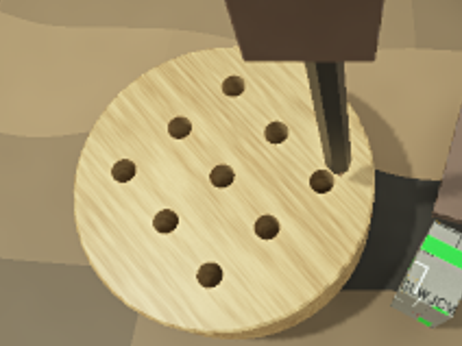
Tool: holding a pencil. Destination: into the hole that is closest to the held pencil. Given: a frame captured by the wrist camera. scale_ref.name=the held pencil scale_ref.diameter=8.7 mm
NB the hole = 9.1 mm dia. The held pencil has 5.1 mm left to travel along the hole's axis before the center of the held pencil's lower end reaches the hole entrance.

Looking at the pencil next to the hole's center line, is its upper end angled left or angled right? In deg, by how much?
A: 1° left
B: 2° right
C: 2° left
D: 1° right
C
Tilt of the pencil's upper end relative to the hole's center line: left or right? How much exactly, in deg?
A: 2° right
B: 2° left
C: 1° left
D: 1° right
B
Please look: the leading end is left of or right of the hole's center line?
right
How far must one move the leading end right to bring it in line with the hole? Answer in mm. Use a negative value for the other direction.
-7
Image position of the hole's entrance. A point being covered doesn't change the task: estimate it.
(321, 181)
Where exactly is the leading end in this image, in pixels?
(340, 175)
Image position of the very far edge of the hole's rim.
(321, 169)
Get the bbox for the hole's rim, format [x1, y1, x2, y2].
[309, 169, 334, 193]
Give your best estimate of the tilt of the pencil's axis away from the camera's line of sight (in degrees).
20°
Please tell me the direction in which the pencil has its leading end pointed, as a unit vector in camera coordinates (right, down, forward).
[0.06, 0.28, 0.96]
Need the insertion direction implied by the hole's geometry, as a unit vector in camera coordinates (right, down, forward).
[0.02, 0.28, 0.96]
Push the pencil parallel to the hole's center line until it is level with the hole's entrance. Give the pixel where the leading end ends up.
(340, 180)
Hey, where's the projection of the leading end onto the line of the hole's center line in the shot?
(321, 176)
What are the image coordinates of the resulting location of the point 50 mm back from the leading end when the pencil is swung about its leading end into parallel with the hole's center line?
(338, 112)
